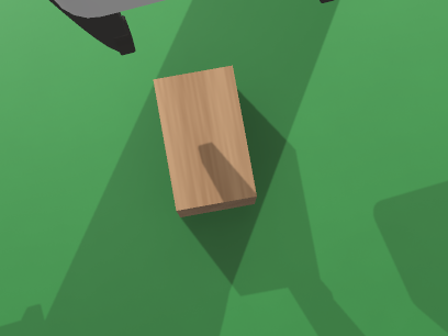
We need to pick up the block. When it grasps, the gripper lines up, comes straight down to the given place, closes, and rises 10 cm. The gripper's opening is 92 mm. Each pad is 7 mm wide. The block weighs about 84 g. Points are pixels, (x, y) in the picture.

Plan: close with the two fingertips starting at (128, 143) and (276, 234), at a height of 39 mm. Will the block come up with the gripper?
No
